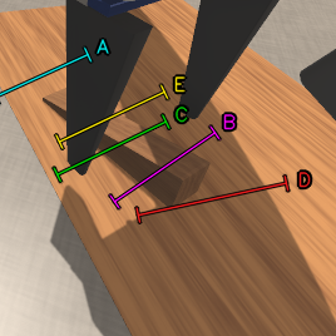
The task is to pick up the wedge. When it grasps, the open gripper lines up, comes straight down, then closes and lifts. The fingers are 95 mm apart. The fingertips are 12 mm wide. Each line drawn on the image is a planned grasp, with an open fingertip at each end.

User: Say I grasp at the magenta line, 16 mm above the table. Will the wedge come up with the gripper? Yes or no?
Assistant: Yes
